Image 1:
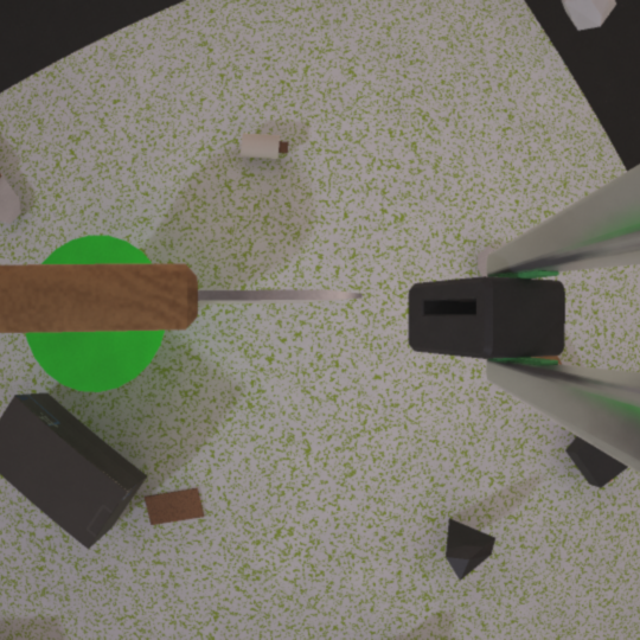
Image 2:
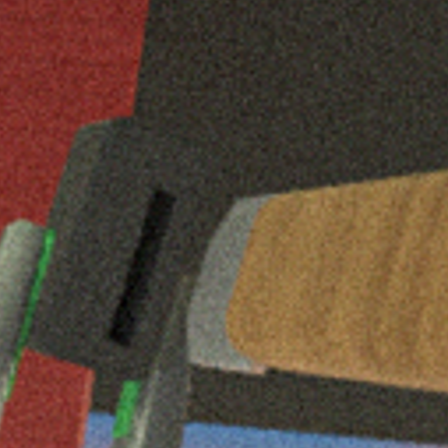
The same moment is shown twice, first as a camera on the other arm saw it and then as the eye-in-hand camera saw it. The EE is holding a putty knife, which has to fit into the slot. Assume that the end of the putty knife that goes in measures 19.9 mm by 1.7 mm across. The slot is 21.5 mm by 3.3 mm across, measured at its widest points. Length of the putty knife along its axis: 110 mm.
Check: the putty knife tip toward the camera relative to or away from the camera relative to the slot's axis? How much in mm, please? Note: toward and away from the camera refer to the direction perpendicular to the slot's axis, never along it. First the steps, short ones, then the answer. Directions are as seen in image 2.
Image 2: tip at (201, 282), slot at (142, 267)
Image 1: tip at (352, 296), slot at (446, 307)
Let g be the gap along the axis, d the offset away from image 2's camera, and s the offset downward in image 2
s ≈ 1.2 mm
In image 2 it looks 7.3 mm out along the axis: 0.26 g + 0.97 d - 0.01 s = 7.3
In image 1 it looks 18.6 mm out along the axis: 0.85 g + 0.13 d - 0.51 s = 18.6
Solving: g = 22.4 mm, d = 1.5 mm
Answer: 1.5 mm away
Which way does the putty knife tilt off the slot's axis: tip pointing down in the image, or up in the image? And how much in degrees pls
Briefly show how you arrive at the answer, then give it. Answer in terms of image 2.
Tip at (201, 282)
50 mm back along its center line: (348, 281)
If it were straight, that would be at (353, 298)
The difference has a component of 15.7 px up in the image
At about 10.42 px/mm, that's 15.7 / 10.42 = 1.5 mm
Its back end leans asin(1.5 / 50) = 2° that way, so its tip points down in the image
Answer: 2° down
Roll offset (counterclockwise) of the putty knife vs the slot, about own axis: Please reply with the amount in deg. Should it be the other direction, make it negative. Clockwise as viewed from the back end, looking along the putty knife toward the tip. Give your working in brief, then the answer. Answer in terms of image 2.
Across its tip, its midline runs from (189, 321) to (212, 243)
Matched to the slot, that would run from (188, 321) to (213, 243)
So it's rolled about 1° counterclockwise
Answer: 1
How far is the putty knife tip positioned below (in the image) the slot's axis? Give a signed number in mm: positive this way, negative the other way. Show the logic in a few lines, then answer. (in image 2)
Tip at (201, 282), slot at (142, 267)
Gap along the axis ≈ 22.4 mm
Pushed straight in, it lands at (152, 277)
Its miss has a component of 8.8 px down in the image
Scale that way ≈ 7.45 px/mm
Offset = 8.8 / 7.45 = 1.2 mm
Answer: 1.2
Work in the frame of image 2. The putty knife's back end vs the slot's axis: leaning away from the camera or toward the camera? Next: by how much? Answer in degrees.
1° toward
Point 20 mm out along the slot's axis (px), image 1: (361, 305)
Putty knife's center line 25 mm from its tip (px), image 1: (225, 297)
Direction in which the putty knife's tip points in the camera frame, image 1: [0.90, -0.01, 0.43]
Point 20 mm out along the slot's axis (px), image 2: (184, 271)
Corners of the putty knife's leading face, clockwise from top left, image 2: (209, 242), (215, 244), (192, 322), (186, 320)
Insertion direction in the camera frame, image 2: [-0.32, -0.06, 0.95]
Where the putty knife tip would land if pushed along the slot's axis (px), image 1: (449, 299)
